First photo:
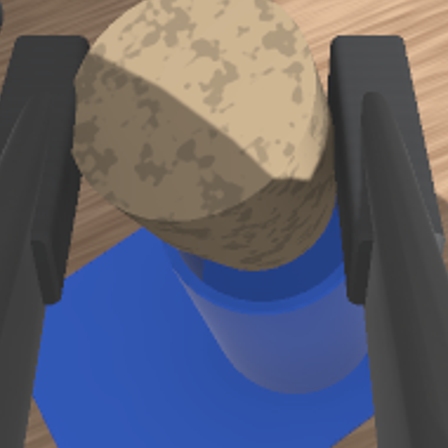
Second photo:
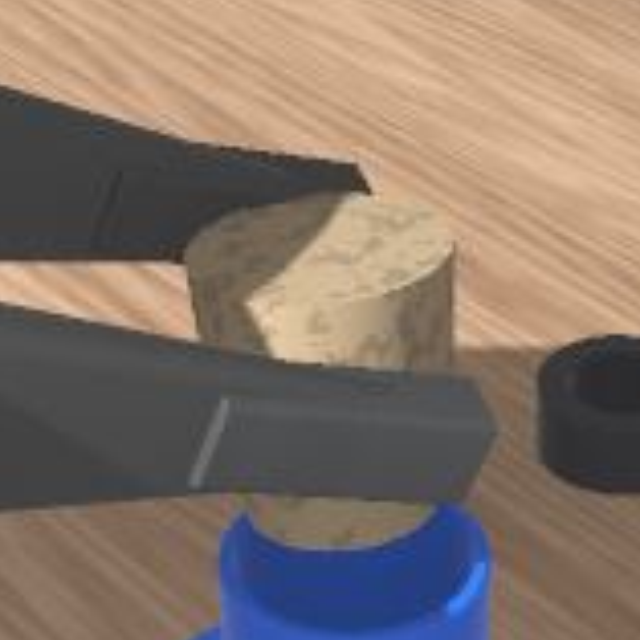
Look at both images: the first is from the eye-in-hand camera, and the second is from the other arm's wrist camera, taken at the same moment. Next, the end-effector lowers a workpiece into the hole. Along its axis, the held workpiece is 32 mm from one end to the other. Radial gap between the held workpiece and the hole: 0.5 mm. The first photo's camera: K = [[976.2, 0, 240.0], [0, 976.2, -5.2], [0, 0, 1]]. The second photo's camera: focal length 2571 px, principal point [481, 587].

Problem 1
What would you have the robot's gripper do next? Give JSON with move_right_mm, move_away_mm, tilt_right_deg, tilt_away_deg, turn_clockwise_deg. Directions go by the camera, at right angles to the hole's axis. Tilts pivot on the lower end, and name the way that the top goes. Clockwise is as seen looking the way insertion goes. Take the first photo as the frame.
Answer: {"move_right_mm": 0.3, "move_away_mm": 1.2, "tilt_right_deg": 8, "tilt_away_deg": -1, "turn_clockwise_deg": 0}
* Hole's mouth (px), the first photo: [264, 203]
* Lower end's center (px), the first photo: [258, 191]
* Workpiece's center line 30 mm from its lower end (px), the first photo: [192, 100]
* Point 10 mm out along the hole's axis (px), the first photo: [256, 177]
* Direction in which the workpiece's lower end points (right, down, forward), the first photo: [0.26, 0.51, 0.82]
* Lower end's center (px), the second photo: [342, 501]
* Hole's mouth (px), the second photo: [354, 553]
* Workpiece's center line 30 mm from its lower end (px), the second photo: [320, 262]
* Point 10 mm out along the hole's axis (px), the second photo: [352, 484]
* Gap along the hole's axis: 7.9 mm
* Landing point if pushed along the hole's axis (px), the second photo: [344, 555]
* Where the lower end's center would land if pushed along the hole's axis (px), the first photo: [264, 211]
